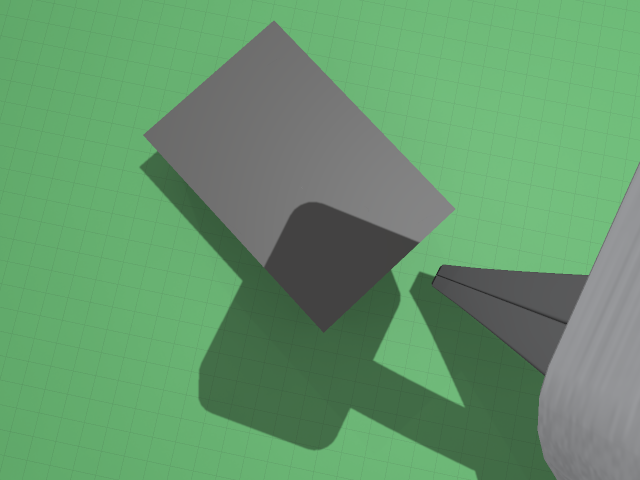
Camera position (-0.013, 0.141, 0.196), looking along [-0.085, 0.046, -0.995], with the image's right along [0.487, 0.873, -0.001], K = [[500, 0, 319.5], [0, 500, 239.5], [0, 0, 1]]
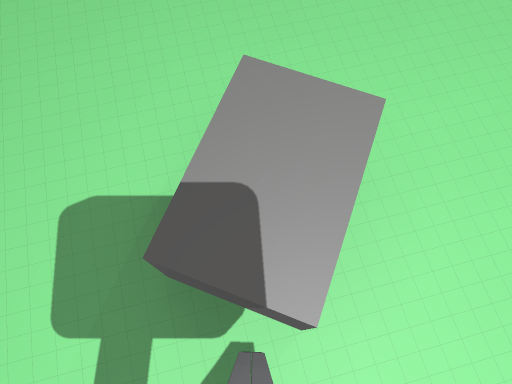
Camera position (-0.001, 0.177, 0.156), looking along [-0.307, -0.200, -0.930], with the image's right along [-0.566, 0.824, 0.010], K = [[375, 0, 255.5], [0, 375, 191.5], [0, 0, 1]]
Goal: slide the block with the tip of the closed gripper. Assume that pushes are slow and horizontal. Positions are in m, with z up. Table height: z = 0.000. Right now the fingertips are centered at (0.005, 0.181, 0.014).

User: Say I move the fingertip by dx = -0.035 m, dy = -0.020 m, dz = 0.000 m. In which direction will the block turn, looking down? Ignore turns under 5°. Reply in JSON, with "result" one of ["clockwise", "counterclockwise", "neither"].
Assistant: {"result": "neither"}

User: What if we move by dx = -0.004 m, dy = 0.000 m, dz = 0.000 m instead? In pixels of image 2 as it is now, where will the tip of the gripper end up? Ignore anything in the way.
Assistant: (257, 351)
